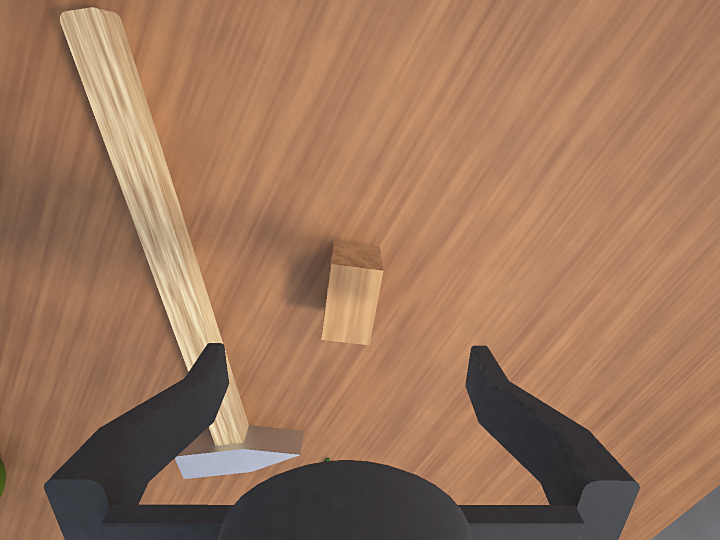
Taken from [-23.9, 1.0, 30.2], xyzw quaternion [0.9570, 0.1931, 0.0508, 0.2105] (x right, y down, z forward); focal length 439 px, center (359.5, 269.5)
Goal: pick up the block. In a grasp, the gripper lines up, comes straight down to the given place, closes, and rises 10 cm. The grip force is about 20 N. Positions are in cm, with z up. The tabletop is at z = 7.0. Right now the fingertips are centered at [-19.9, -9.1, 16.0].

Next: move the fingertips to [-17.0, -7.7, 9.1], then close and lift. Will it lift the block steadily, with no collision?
Yes

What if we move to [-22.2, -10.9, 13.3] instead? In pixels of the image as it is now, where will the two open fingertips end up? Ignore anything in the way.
[182, 343] and [392, 345]

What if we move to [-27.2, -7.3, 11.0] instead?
[109, 217] and [320, 220]
